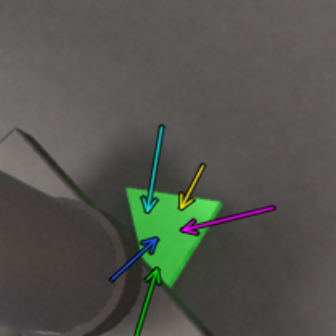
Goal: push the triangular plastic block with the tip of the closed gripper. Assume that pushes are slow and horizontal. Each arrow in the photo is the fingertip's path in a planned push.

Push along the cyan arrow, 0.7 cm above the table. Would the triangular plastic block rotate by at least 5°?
Yes.
